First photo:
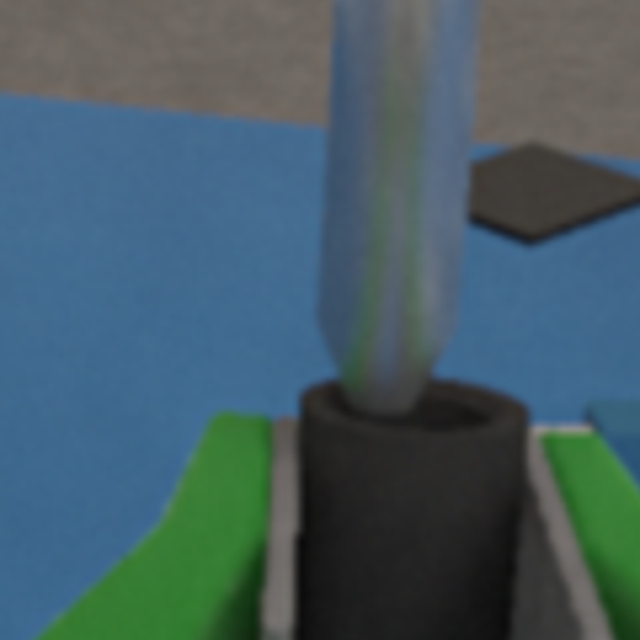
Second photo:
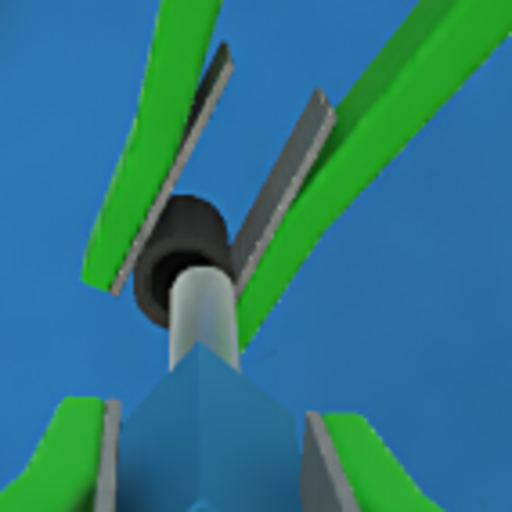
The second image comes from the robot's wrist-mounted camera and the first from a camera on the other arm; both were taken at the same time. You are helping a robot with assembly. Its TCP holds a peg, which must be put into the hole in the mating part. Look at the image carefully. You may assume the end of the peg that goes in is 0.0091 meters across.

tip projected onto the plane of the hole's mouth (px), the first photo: [379, 409]
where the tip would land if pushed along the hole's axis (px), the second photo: [202, 281]
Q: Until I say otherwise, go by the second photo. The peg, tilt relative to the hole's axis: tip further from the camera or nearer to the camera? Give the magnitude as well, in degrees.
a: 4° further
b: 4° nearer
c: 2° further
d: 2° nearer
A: d
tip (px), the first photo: [379, 405]
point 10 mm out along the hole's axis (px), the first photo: [425, 253]
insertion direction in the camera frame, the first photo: [-0.04, 0.96, 0.26]
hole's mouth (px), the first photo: [414, 404]
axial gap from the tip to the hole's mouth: 0 mm
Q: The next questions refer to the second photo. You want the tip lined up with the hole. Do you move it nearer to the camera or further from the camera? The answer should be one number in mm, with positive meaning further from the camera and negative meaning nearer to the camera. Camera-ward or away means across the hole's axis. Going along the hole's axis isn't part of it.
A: 0
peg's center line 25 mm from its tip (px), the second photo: [204, 349]
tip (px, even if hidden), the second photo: [202, 282]
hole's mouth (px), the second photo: [183, 284]
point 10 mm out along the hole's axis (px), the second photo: [184, 307]
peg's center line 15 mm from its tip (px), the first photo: [396, 174]
